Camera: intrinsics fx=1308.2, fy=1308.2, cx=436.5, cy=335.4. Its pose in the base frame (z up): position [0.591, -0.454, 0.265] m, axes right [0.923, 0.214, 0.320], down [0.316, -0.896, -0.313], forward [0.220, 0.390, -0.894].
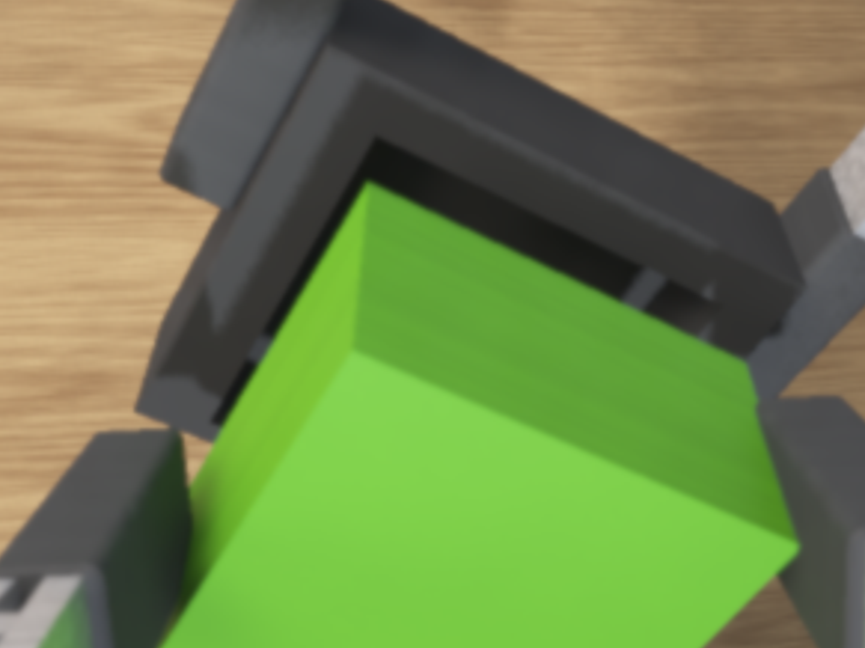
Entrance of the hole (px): (457, 366)
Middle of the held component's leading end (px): (457, 426)
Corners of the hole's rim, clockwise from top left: (375, 134), (723, 305), (522, 550), (208, 422)
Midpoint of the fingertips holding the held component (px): (469, 482)
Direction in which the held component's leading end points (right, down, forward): [0.00, -0.59, 0.81]
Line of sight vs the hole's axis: 37 degrees
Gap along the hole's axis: 16.7 mm
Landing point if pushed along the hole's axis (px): (456, 342)
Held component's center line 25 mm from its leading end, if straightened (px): (458, 584)
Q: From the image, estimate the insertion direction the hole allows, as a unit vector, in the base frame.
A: [0.00, 0.84, -0.54]
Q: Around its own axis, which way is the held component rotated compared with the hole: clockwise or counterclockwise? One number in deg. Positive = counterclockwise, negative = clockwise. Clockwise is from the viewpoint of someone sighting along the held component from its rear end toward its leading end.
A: 0
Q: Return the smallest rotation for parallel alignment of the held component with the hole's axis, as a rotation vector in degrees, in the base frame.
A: [0, 0, 0]
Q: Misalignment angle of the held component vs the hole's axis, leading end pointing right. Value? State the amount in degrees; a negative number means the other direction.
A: 0
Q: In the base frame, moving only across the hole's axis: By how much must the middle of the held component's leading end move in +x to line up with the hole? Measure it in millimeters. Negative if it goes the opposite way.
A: 1.6
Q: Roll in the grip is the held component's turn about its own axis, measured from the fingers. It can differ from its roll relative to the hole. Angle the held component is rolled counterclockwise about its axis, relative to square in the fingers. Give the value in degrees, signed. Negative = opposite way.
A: -32
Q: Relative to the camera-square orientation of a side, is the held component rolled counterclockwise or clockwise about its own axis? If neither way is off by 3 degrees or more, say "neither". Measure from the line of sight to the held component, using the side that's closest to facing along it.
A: Clockwise
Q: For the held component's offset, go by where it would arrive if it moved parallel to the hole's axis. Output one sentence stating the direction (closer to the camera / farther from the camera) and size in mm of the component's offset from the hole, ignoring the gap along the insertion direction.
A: The component is 3.8 mm closer to the camera.
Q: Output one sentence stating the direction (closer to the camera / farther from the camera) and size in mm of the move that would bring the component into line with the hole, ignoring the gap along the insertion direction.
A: Move it 3.8 mm farther from the camera.
